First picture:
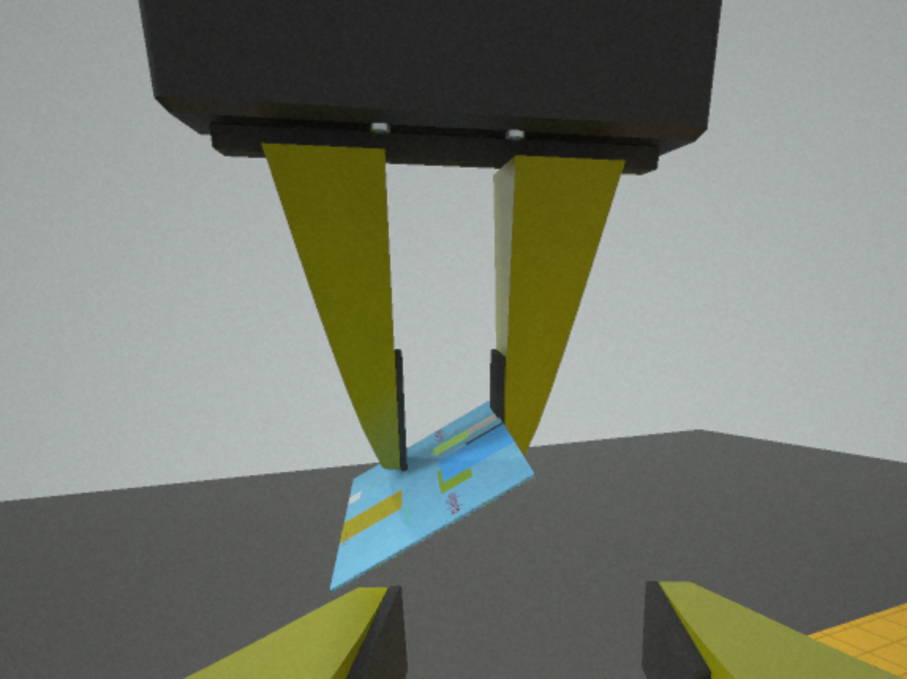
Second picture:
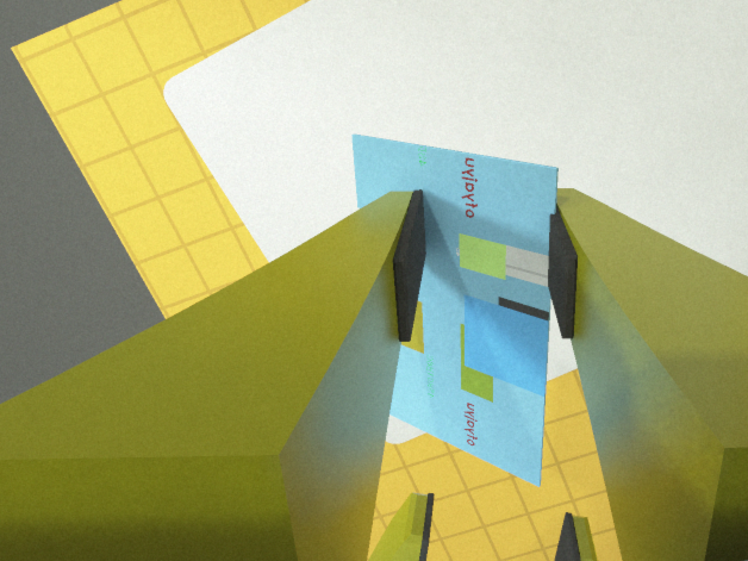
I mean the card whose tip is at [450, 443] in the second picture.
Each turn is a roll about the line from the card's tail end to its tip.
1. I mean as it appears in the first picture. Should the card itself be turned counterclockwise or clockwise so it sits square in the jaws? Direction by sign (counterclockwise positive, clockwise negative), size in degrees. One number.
-29.6
